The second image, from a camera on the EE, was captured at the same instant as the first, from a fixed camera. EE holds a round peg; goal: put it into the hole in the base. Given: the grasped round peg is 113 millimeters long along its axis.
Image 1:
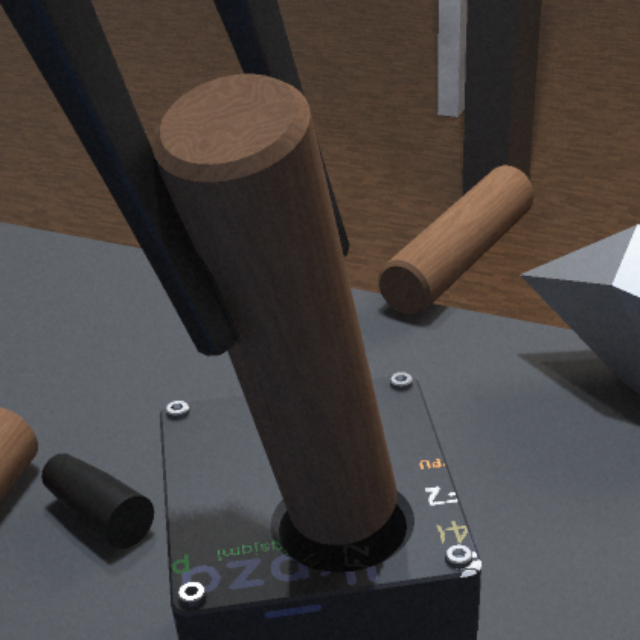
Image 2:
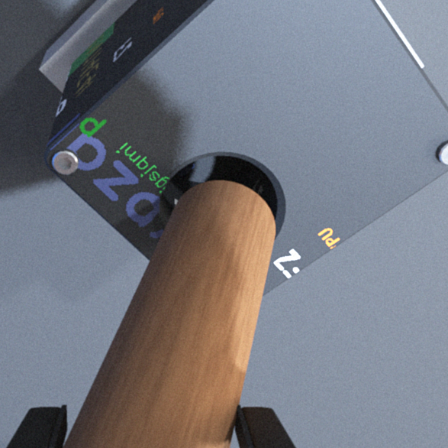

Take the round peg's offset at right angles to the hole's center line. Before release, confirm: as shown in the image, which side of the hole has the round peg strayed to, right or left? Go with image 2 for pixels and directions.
Right
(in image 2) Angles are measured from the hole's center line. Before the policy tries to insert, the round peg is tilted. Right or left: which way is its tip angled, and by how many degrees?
Right, 14.5 degrees
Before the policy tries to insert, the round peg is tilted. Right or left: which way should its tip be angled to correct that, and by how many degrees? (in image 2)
Left, 14.5 degrees
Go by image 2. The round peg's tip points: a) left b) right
b
